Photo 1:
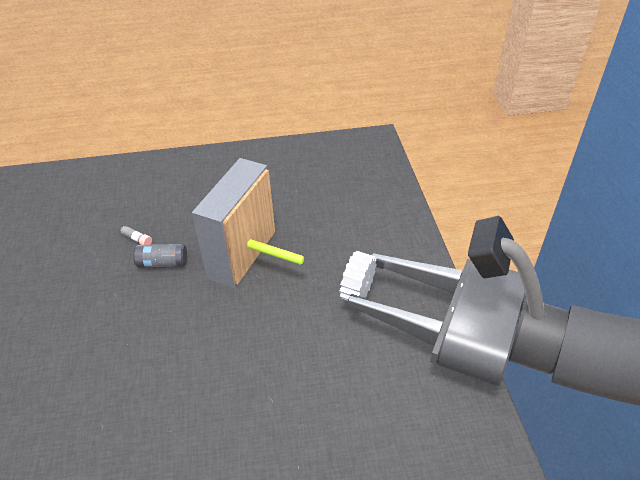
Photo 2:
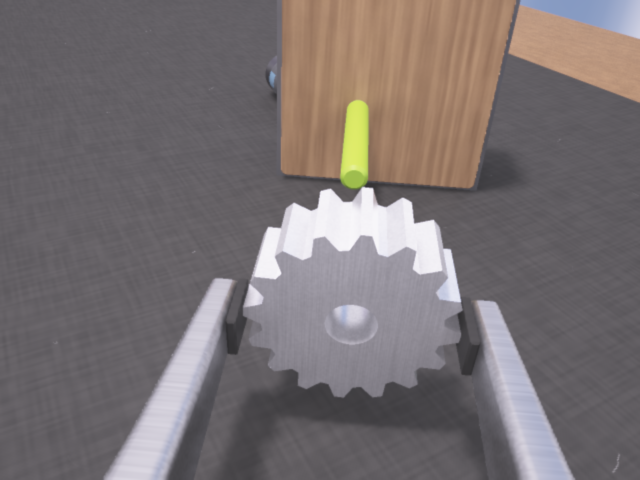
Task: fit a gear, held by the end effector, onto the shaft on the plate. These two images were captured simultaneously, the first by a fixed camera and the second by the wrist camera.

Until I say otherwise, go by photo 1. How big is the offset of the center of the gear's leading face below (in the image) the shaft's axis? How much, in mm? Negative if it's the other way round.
-1.1
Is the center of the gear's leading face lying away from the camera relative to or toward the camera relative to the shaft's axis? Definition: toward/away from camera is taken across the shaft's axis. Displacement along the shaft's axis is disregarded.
Away
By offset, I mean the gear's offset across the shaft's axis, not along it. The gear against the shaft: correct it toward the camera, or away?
toward the camera
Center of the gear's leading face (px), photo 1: (349, 274)
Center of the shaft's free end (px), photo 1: (302, 260)
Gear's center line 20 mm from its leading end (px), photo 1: (366, 280)
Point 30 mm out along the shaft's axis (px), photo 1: (327, 268)
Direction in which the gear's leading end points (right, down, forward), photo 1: [-0.91, -0.29, 0.30]
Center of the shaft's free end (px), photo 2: (354, 179)
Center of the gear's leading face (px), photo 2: (353, 272)
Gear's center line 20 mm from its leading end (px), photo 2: (351, 322)
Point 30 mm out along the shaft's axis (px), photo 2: (351, 223)
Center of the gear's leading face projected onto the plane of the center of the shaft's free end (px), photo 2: (357, 179)
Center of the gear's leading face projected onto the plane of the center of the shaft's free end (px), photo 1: (303, 259)
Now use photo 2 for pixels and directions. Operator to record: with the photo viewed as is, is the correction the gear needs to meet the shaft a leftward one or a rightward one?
Leftward
